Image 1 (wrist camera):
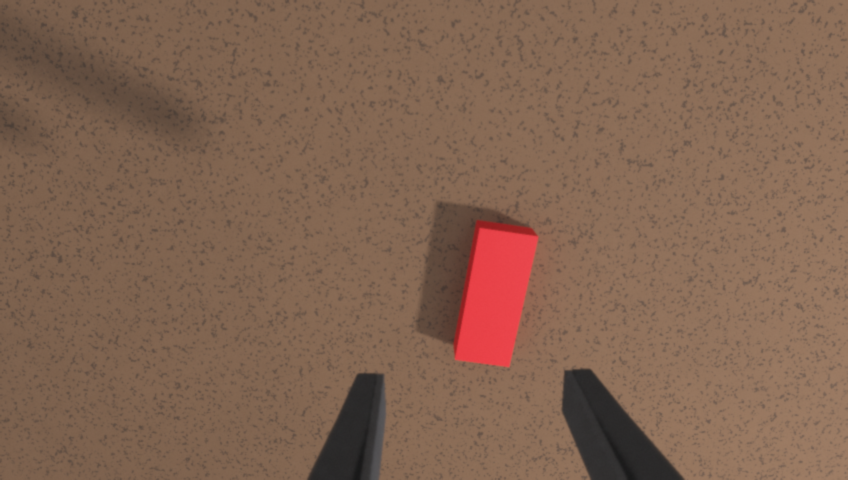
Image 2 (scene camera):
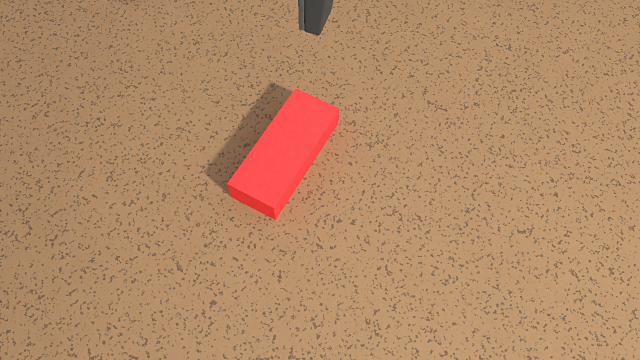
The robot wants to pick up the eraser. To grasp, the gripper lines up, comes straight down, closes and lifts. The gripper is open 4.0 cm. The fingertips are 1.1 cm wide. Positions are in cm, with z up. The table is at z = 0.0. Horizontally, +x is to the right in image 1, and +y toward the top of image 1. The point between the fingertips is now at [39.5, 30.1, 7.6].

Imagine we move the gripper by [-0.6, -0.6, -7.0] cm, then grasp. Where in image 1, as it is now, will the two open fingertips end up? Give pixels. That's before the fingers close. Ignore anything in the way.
[382, 296] and [494, 294]

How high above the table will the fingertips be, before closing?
0.6 cm

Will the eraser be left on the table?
Yes

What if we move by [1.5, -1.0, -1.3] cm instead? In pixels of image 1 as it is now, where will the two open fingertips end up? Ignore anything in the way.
[448, 398] and [605, 395]

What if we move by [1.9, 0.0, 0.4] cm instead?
[472, 403] and [654, 400]
